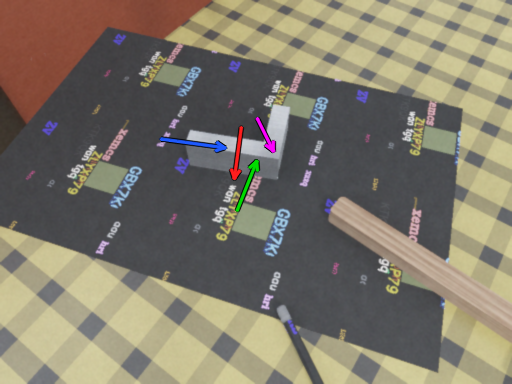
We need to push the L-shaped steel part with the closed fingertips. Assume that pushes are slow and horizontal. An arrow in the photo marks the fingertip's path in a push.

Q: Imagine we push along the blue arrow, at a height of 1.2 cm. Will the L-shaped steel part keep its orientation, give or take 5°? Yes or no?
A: Yes
